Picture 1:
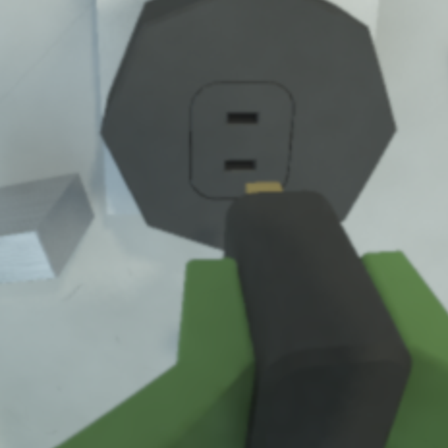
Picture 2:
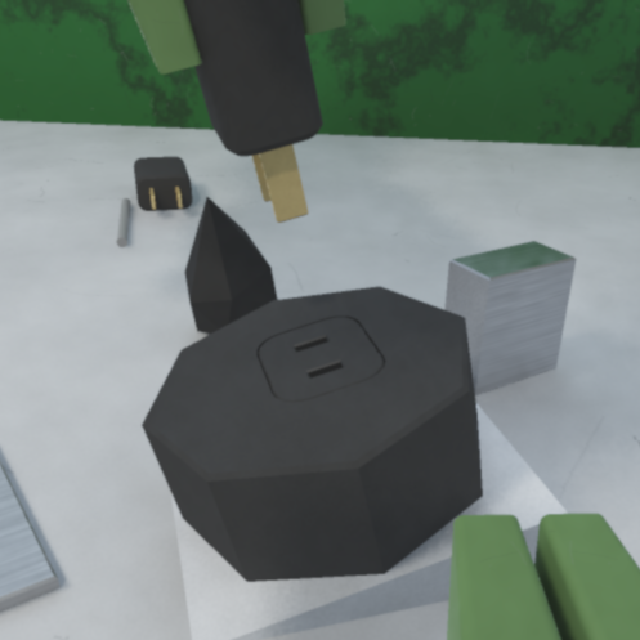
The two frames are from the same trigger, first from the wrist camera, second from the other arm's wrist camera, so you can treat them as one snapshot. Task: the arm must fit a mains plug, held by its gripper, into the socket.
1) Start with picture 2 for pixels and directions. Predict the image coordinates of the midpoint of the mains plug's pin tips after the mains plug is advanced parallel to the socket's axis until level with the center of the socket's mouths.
(323, 355)
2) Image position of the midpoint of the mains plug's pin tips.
(285, 207)
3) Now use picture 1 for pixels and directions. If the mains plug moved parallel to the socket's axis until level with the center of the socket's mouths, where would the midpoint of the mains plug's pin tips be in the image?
(237, 141)
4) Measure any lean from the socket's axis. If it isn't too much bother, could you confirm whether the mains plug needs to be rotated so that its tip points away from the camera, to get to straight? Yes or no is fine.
No
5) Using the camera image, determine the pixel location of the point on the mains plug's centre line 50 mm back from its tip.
(318, 404)
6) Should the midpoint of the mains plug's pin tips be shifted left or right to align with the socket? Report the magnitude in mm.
right, 1 mm
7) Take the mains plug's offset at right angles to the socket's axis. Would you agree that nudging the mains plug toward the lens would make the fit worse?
Yes
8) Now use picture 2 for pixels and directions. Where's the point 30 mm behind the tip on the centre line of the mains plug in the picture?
(246, 50)
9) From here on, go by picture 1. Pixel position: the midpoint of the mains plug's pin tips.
(260, 214)
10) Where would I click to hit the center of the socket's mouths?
(241, 142)
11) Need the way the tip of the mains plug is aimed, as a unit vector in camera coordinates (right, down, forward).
[-0.01, -0.40, 0.92]
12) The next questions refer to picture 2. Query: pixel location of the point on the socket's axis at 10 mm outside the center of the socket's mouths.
(308, 317)
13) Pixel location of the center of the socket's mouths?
(318, 355)
